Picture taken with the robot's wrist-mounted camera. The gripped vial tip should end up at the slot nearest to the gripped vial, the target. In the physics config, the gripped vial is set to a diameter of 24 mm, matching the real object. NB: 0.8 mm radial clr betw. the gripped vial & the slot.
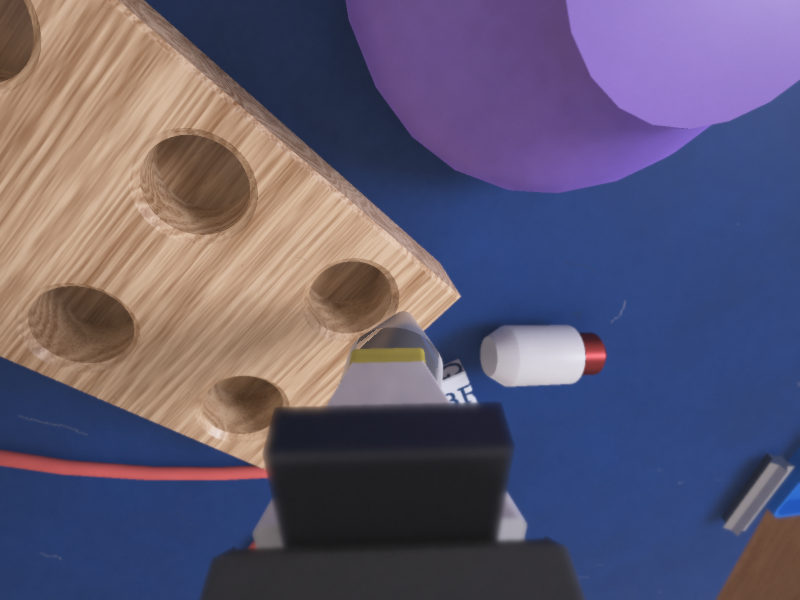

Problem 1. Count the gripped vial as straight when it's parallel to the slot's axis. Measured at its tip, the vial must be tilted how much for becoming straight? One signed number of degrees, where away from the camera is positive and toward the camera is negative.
-5°
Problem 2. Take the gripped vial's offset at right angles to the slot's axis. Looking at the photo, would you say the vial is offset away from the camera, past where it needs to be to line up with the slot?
Yes
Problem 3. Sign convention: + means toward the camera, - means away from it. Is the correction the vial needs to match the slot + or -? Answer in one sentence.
The correction is +.
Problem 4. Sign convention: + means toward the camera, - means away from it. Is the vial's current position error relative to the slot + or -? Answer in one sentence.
The error is -.
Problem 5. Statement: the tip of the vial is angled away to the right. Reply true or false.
true
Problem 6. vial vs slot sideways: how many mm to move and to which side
13 mm, left
